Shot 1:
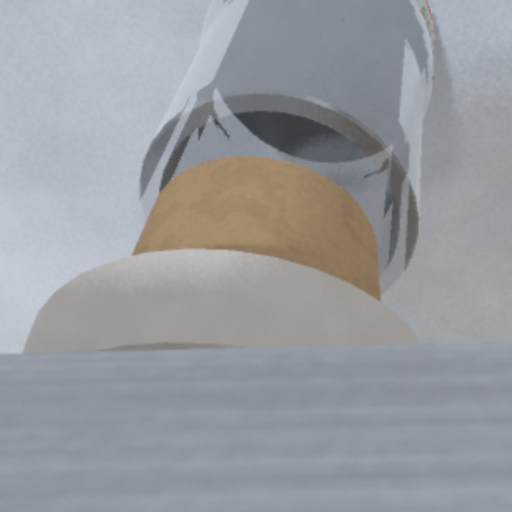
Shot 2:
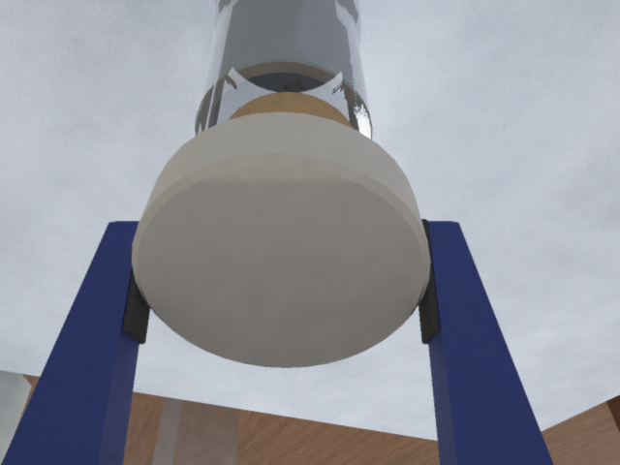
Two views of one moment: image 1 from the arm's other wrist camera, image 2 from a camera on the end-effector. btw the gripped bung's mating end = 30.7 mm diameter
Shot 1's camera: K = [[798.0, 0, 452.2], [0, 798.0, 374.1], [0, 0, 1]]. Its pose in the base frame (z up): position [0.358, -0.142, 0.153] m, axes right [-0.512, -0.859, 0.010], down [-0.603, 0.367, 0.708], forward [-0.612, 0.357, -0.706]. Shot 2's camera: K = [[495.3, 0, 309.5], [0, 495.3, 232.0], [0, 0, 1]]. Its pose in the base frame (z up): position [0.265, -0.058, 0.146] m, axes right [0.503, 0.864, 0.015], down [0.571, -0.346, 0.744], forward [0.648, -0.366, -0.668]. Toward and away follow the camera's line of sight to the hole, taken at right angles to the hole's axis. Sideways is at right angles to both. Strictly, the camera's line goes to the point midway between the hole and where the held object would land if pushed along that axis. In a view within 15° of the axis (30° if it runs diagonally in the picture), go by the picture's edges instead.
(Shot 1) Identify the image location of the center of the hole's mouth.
[281, 221]
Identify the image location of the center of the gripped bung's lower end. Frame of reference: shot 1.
[266, 246]
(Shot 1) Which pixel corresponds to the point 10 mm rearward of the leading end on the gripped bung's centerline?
[256, 305]
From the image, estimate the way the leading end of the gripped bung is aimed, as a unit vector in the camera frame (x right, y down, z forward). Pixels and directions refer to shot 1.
[-0.03, -0.80, 0.60]
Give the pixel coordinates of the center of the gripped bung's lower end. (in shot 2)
[289, 158]
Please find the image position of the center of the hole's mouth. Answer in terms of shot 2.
[284, 141]
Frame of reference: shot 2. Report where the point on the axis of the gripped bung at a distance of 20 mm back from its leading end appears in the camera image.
[285, 222]
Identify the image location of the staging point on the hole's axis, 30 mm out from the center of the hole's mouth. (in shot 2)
[280, 254]
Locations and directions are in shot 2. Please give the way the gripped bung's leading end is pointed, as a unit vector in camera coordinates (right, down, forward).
[0.00, -0.65, 0.76]
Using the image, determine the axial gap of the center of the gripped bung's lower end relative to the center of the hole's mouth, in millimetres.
5.6
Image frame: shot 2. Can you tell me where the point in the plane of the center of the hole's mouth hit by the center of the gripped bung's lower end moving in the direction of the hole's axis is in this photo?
[289, 141]
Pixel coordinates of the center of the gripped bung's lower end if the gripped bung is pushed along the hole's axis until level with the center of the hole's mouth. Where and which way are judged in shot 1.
[272, 221]
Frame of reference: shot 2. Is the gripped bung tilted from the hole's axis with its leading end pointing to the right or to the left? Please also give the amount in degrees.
1.3° right
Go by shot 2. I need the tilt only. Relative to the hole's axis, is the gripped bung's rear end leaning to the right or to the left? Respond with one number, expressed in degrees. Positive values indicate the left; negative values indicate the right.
1.3
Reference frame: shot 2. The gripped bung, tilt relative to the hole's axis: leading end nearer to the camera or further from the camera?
Further
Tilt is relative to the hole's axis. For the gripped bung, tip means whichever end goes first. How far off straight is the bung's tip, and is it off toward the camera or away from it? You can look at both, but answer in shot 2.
7.7°, away from the camera
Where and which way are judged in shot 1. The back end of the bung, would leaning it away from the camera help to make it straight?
No
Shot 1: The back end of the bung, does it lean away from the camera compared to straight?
Yes
